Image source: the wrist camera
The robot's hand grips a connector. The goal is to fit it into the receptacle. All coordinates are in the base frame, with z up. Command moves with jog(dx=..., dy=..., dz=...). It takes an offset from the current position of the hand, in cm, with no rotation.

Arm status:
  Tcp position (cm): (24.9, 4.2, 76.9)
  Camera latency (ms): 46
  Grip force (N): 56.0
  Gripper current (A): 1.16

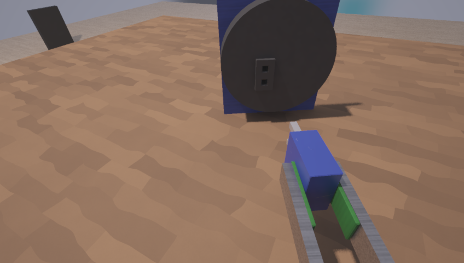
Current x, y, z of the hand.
(24.9, 4.2, 76.9)
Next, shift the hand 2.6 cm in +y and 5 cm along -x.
jog(dx=-5.0, dy=2.6, dz=0.0)
